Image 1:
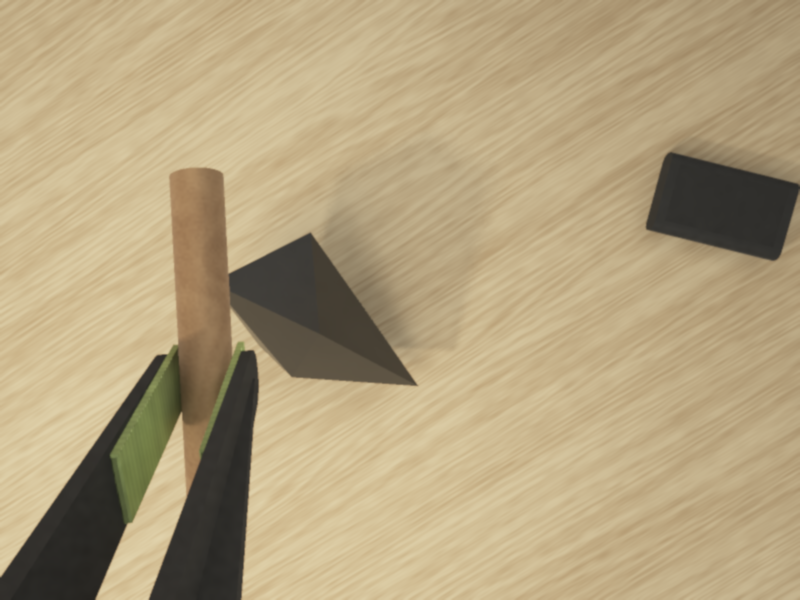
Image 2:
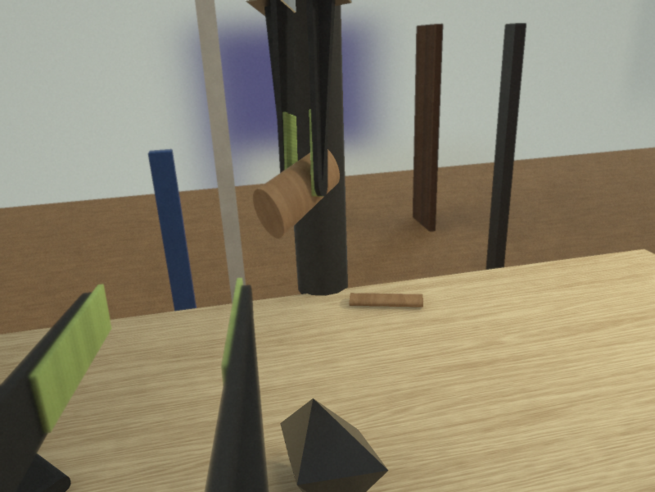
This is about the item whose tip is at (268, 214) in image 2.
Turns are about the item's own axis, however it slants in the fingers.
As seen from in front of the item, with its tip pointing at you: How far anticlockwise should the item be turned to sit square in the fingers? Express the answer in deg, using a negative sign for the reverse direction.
-17
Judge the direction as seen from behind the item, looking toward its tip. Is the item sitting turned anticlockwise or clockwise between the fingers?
clockwise
